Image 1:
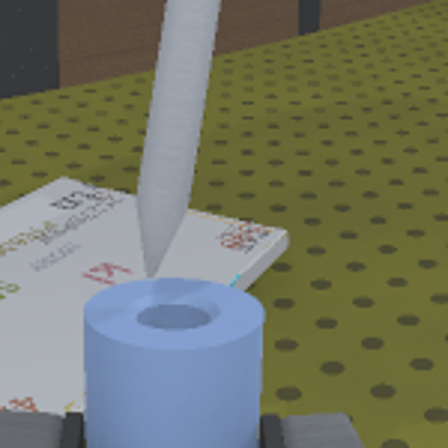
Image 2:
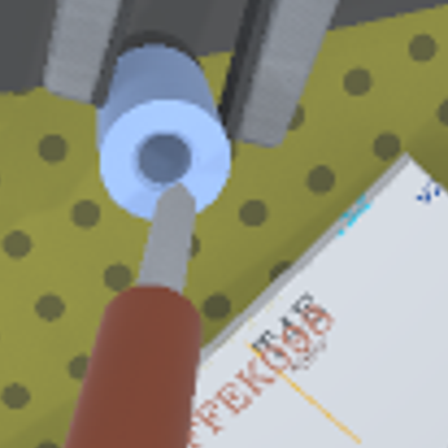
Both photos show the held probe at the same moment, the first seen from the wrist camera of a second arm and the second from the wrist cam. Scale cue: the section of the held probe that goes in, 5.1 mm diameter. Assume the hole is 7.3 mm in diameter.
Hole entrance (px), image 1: [173, 310]
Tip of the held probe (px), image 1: [150, 276]
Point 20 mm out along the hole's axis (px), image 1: [176, 120]
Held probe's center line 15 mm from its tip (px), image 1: [172, 135]
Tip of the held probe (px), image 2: [180, 184]
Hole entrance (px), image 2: [165, 161]
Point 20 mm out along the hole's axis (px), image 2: [176, 216]
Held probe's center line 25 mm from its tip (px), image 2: [165, 262]
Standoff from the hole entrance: 3.0 mm
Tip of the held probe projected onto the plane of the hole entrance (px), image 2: [178, 176]
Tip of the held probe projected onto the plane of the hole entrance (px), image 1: [149, 303]
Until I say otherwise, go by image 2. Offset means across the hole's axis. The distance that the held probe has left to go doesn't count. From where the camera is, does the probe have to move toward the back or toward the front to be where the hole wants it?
front
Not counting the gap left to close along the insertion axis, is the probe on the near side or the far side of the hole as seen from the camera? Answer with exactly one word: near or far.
far
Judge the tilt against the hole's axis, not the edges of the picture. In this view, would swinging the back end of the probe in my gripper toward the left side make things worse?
Yes
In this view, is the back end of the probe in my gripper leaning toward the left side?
Yes
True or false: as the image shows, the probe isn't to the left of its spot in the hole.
True
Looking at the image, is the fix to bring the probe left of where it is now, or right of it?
The fix is to bring it left.
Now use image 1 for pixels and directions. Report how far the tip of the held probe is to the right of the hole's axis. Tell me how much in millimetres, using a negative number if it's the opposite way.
-2.4
